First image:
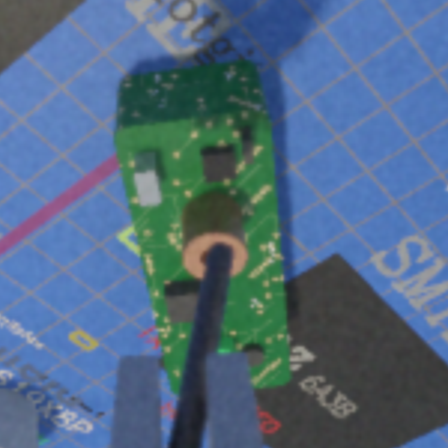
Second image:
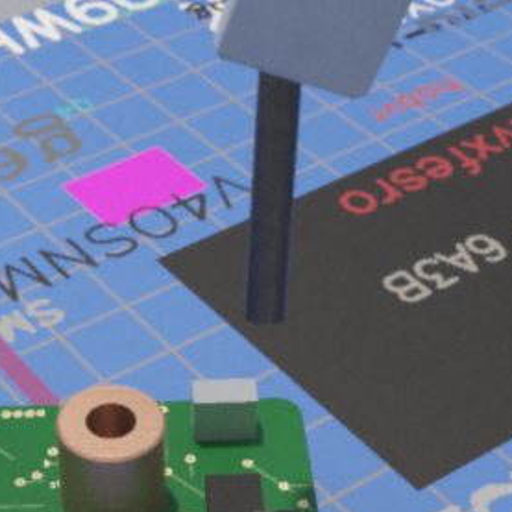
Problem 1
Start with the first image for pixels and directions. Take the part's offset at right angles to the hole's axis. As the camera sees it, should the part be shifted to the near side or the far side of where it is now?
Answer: the far side
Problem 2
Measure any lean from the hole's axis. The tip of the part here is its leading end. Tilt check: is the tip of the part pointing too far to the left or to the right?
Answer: right
